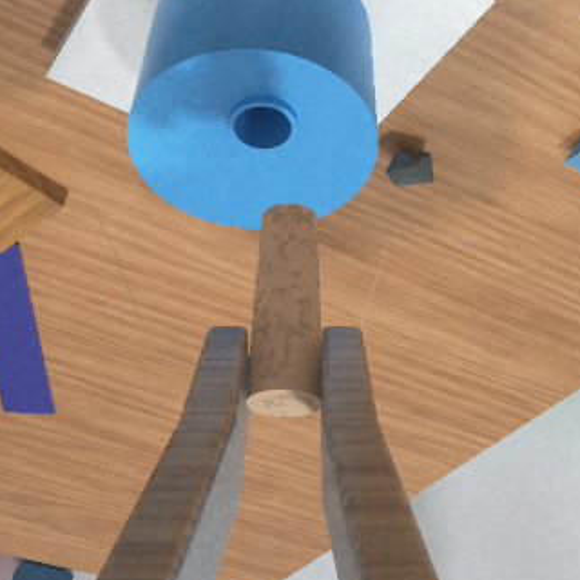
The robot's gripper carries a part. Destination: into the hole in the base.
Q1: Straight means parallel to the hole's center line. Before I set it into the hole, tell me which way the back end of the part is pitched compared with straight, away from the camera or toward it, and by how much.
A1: Away from the camera by 9°
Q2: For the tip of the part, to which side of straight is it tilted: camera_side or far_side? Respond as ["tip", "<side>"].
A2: ["tip", "camera_side"]
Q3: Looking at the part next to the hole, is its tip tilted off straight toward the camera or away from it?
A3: Its tip is tilted off toward the camera.
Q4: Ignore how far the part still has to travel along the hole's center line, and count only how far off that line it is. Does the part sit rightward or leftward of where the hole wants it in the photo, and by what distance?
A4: Rightward, 7.5 mm
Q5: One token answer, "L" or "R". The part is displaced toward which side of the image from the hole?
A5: R
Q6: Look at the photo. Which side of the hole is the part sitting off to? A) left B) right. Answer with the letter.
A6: B
